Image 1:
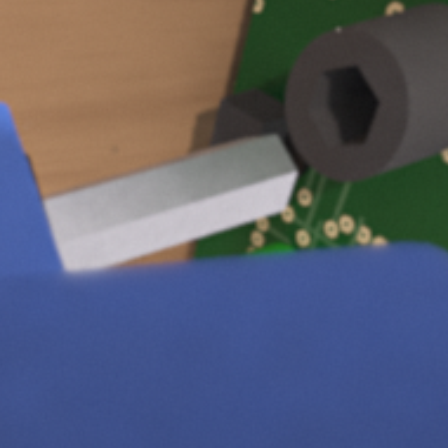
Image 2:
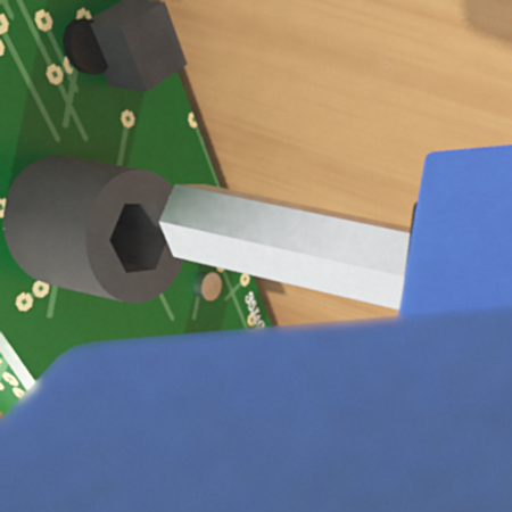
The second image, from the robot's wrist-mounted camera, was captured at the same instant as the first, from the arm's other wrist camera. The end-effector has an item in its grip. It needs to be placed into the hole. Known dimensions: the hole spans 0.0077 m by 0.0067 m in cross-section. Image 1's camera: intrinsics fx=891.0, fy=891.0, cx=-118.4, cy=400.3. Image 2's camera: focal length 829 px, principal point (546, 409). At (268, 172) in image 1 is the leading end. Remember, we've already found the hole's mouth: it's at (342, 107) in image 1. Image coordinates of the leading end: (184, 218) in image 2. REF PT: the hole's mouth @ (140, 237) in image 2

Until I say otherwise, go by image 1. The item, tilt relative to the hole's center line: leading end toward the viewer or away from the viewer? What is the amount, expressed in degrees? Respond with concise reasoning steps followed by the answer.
If it were straight, the item would be seen about 48° from end-on
It's seen about 47° from end-on
Its back end leans 48 - 47 = 1° toward the viewer, so its leading end points away from the viewer
So: 1° away

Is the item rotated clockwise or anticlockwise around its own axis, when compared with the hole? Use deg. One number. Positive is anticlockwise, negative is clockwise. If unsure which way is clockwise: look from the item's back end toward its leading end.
0

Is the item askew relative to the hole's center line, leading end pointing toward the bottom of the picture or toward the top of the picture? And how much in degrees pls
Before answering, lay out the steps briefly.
Leading end at (268, 172)
20 mm back along its center line: (77, 229)
If it were straight, that would be at (76, 235)
The difference has a component of 5.6 px toward the top of the picture
At about 12.27 px/mm, that's 5.6 / 12.27 = 0.5 mm
Its back end leans asin(0.5 / 20) = 1° that way, so its leading end points toward the bottom of the picture
So: 1° down

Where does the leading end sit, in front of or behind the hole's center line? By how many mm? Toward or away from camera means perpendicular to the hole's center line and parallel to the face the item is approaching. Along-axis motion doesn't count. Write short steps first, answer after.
Image 1: leading end at (268, 172), hole at (342, 107)
Image 2: leading end at (184, 218), hole at (140, 237)
Let g be the gap along the axis, d the offset away from image 1's camera, and s the offset downward in image 1
s ≈ 3.4 mm
In image 1 it looks 6.6 mm out along the axis: 0.69 g + 0.72 d - 0.02 s = 6.6
In image 2 it looks -2.5 mm across the axis (down is positive): -0.99 d - 0.15 s = -2.5
Solving: g = 7.6 mm, d = 2.0 mm
So: 2.0 mm behind
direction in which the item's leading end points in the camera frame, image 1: [0.91, -0.31, 0.29]
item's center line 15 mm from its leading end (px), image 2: (325, 250)
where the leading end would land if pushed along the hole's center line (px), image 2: (120, 206)
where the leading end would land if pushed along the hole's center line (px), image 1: (333, 150)

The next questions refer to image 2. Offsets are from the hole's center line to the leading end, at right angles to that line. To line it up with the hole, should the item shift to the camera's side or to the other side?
the other side
